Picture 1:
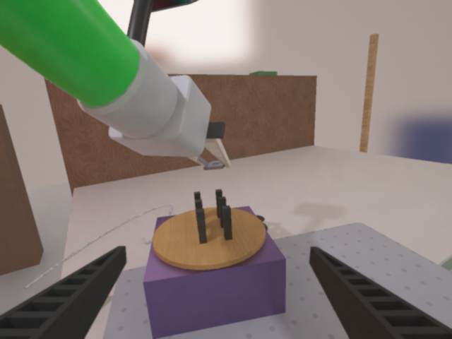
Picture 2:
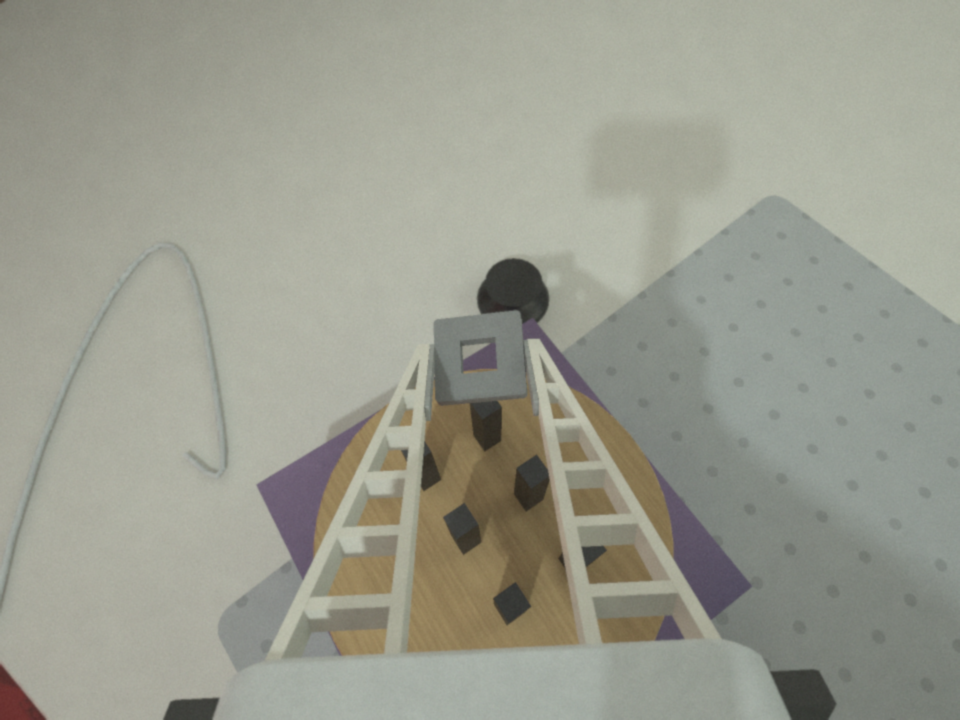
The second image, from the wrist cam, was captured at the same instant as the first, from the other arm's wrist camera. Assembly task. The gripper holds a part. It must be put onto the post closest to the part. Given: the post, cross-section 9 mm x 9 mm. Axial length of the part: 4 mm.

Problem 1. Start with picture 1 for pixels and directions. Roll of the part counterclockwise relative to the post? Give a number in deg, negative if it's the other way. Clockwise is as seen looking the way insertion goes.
-31
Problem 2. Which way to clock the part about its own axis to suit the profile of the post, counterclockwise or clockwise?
Counterclockwise
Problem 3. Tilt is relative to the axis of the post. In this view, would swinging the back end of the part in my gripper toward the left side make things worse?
Yes
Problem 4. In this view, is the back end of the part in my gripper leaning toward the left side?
Yes
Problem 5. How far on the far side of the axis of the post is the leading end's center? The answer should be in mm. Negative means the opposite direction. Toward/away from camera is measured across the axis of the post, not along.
+1.6
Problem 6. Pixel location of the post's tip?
(218, 190)
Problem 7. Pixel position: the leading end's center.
(216, 166)
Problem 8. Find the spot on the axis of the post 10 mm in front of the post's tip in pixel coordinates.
(218, 183)
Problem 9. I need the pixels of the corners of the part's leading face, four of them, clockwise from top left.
(203, 170), (211, 164), (229, 162), (222, 168)
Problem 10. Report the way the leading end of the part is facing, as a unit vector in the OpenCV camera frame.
[0.19, 0.94, 0.27]
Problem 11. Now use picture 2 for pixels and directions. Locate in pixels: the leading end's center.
(480, 360)
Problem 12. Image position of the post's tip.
(485, 403)
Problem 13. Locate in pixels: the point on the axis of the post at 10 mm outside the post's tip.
(485, 393)
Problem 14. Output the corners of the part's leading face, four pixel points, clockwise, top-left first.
(436, 325), (521, 316), (528, 398), (438, 406)
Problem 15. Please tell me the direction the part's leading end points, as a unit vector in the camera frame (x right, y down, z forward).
[0.15, 0.37, 0.92]
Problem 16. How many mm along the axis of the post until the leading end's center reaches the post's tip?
34.8 mm
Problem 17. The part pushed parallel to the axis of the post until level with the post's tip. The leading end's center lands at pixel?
(482, 400)
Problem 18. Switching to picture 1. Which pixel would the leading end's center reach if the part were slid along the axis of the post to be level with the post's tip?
(218, 189)
